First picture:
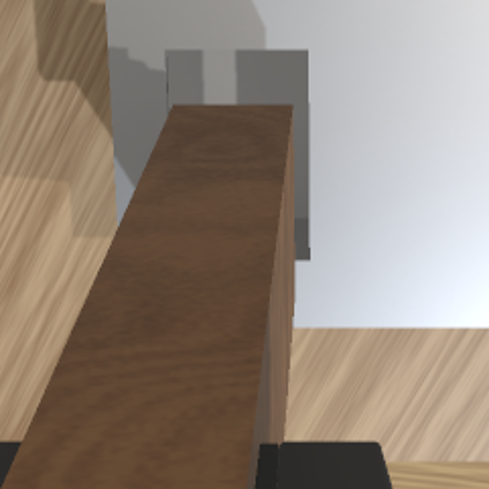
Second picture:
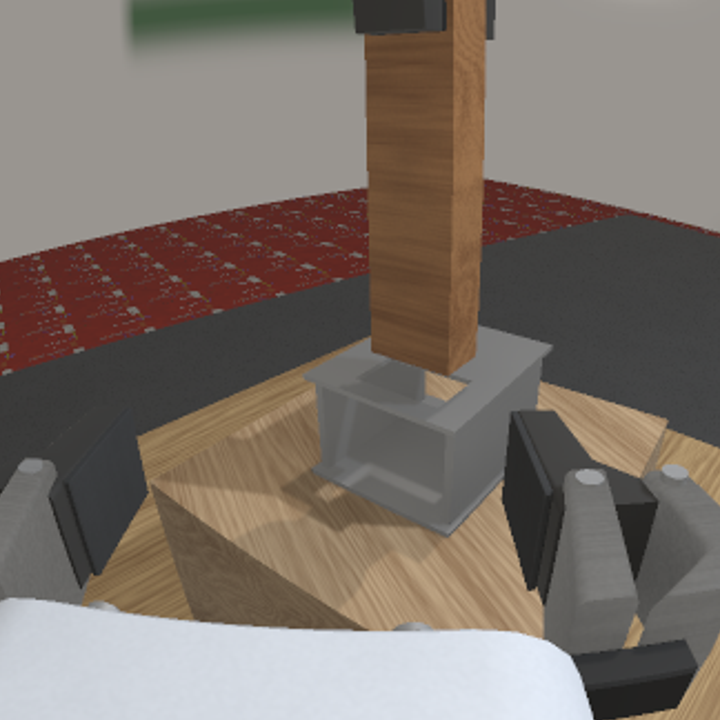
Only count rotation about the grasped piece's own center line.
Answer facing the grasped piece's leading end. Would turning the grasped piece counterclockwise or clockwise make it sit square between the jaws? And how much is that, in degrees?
0°

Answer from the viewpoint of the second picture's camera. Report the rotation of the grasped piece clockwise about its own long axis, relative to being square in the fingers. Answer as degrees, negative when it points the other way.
0
